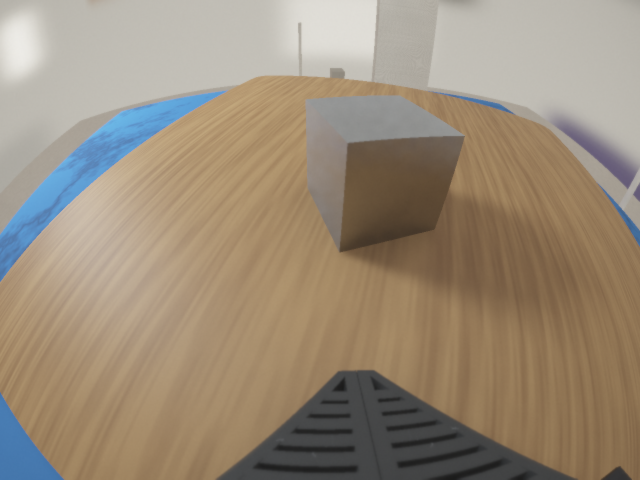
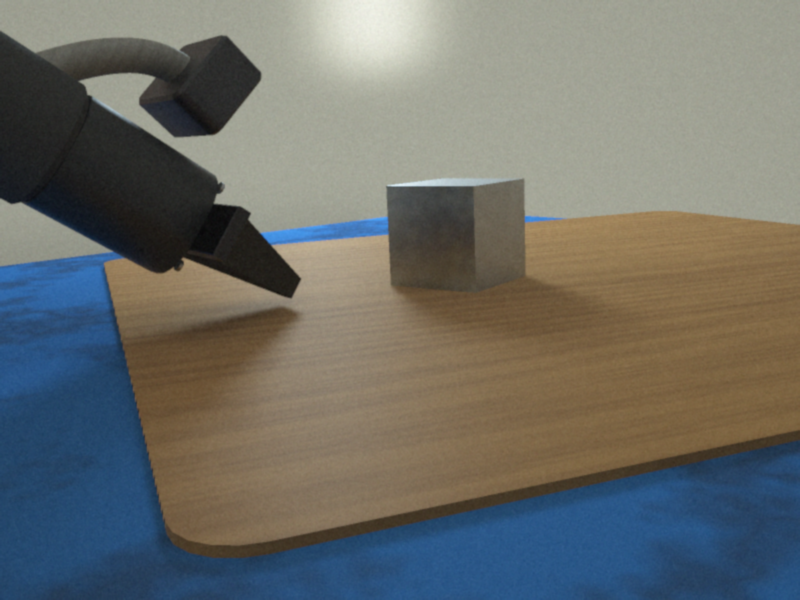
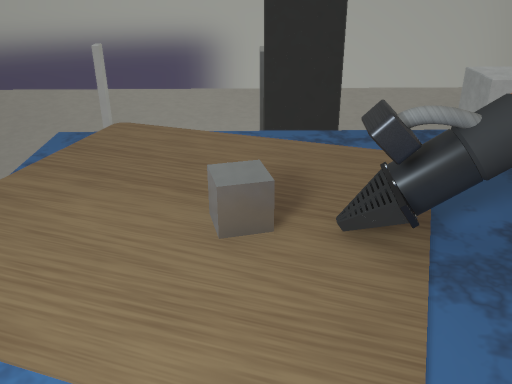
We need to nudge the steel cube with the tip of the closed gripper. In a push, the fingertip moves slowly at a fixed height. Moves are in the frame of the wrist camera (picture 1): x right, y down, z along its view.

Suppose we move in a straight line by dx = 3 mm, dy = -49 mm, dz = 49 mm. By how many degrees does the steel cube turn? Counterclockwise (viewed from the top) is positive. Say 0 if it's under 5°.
-11
